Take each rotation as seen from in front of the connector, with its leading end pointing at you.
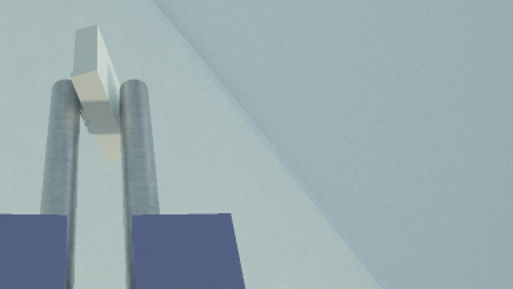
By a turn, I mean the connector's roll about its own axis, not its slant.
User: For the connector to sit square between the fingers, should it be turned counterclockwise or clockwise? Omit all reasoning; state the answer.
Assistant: Counterclockwise
